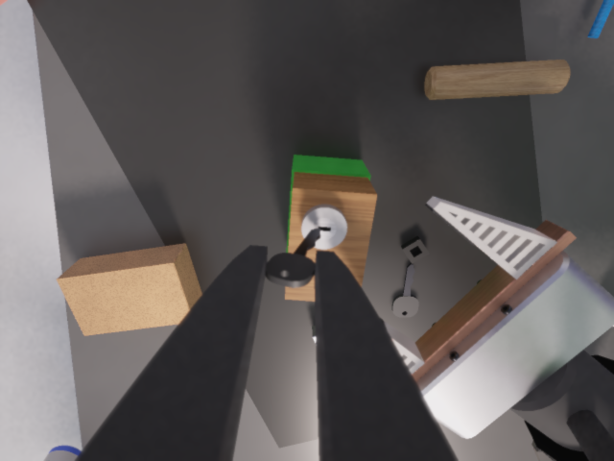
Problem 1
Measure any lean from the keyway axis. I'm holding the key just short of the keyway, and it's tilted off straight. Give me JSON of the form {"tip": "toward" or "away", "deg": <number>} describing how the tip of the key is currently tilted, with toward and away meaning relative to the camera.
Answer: {"tip": "toward", "deg": 1.8}
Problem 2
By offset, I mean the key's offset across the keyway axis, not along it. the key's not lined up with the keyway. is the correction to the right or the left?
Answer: to the right
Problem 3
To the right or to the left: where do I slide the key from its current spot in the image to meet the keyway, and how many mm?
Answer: To the right, 2.9 mm
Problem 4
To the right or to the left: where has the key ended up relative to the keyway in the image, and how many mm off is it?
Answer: To the left, 2.9 mm
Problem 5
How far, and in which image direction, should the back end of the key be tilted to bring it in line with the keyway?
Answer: 20.3° to the right
